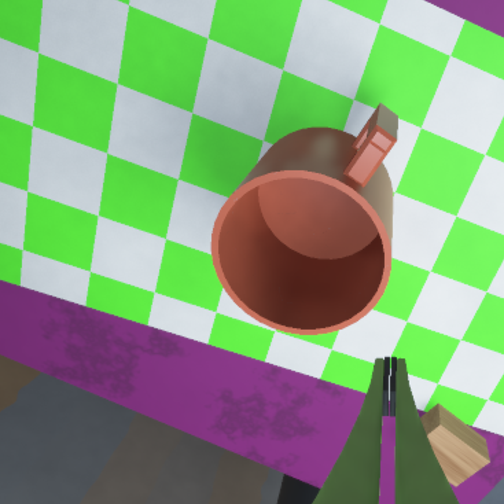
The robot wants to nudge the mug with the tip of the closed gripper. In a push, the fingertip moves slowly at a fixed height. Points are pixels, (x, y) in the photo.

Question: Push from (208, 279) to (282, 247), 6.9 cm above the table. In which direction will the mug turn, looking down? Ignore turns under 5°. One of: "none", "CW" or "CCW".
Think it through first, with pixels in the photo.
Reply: In the photo, it goes mostly right.
The center of mass is at (321, 212). Projected to the push's height, it's at (315, 231).
The push's line passes through the center of mass.
Pushing right, through the center of mass, slides it with almost no turn.
Answer: none
